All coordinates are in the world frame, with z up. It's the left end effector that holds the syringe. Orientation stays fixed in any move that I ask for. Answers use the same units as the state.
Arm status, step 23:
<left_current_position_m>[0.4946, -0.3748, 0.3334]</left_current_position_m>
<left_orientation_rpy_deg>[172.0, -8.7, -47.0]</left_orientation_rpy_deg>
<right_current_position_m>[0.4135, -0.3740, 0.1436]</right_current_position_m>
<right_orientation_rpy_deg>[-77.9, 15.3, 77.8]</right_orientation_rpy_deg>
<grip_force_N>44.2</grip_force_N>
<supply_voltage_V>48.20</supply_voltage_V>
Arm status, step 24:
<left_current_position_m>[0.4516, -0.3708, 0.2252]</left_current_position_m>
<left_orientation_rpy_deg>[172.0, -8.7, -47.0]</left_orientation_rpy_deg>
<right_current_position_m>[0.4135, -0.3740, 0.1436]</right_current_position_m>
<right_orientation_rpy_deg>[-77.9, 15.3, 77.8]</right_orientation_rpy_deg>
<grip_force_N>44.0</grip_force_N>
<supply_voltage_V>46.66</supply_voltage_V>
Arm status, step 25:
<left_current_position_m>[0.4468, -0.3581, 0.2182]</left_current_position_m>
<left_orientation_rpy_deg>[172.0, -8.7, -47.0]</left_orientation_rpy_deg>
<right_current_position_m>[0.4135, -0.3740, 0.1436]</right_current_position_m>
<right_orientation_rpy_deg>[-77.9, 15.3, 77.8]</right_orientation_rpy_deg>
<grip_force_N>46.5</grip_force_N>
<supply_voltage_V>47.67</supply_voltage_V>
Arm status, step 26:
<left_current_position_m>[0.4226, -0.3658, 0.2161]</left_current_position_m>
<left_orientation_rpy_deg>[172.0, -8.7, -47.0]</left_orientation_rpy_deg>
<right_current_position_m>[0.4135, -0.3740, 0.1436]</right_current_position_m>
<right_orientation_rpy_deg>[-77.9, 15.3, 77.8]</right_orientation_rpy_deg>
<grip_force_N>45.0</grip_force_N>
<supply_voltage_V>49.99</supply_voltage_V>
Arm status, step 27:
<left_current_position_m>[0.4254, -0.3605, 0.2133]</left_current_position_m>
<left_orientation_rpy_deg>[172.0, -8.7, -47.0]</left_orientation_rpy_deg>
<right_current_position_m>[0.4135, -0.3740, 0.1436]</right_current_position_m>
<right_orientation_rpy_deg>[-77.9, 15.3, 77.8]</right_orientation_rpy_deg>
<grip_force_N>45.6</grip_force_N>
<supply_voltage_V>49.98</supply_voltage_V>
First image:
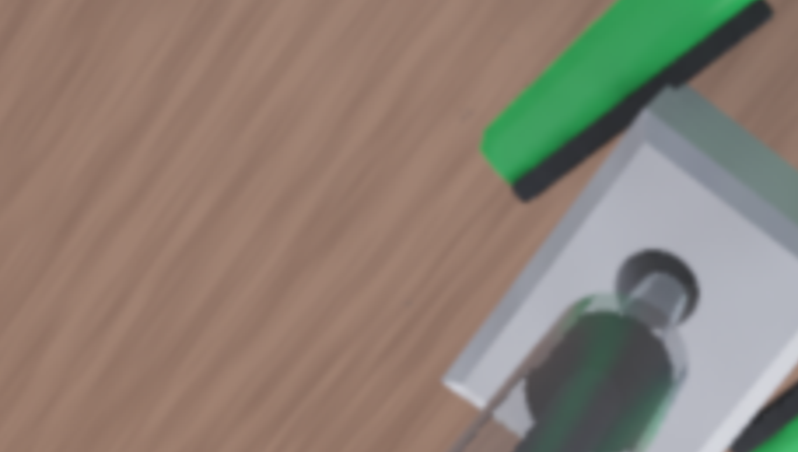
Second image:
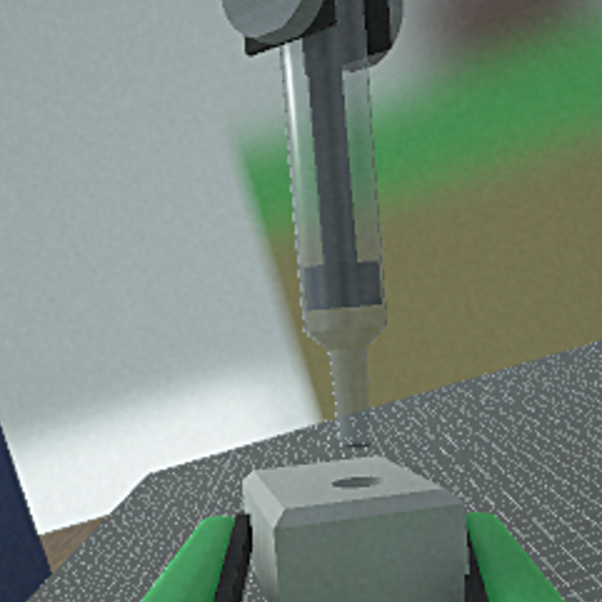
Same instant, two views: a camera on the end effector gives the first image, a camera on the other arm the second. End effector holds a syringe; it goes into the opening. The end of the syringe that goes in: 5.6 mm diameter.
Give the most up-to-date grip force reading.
45.6 N
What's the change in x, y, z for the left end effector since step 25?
[-0.0214, -0.0024, -0.0049]
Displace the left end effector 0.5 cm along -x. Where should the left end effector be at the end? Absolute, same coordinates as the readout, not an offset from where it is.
[0.4204, -0.3605, 0.2133]
